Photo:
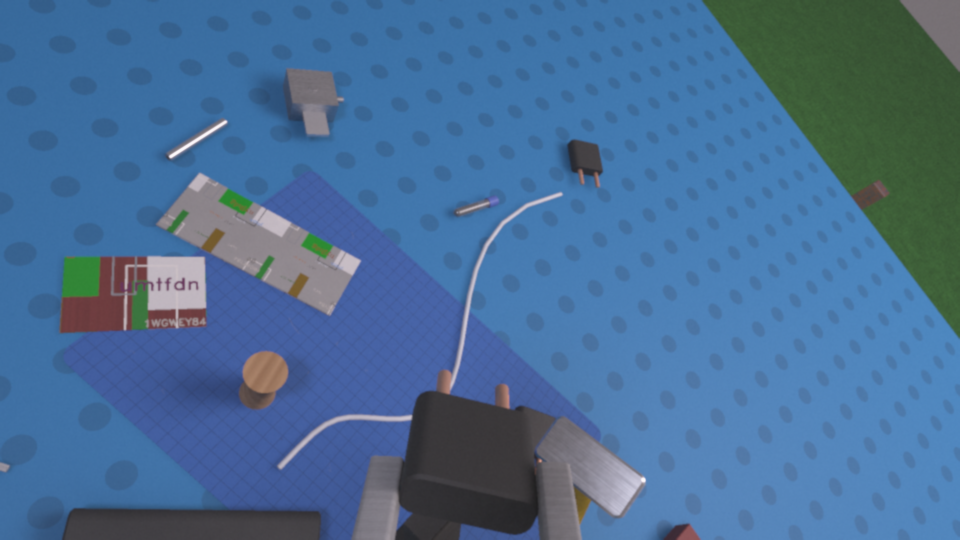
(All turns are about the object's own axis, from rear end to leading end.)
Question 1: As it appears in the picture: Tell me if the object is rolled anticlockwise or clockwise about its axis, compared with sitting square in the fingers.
clockwise
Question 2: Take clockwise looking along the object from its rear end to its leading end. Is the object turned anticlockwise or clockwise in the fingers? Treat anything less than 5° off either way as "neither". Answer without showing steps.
clockwise
